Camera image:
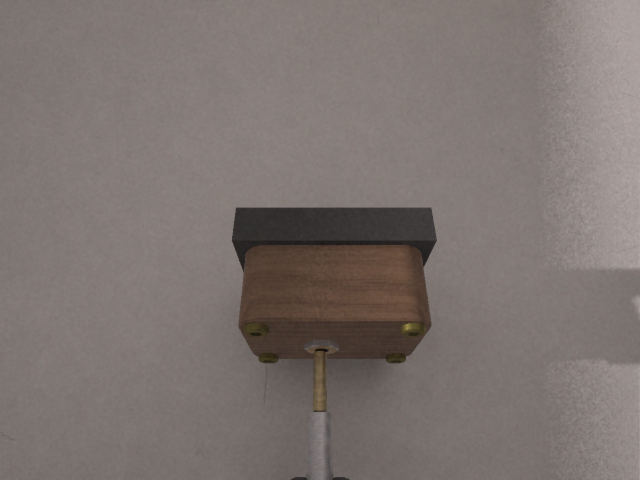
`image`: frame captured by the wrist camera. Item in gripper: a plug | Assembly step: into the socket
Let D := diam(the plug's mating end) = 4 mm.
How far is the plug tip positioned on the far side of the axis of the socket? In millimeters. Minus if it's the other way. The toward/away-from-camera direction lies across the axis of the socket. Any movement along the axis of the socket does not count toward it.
0.0
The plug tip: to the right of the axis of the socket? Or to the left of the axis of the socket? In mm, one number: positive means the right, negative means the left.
-0.5
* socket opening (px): (321, 350)
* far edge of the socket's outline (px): (321, 352)
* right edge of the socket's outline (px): (328, 350)
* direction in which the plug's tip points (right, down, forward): [0.00, -0.86, 0.51]
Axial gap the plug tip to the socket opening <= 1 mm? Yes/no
yes
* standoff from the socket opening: 0.2 mm
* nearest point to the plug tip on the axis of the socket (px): (321, 350)
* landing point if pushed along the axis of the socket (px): (319, 350)
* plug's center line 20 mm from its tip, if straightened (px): (319, 421)
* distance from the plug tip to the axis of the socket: 0.5 mm
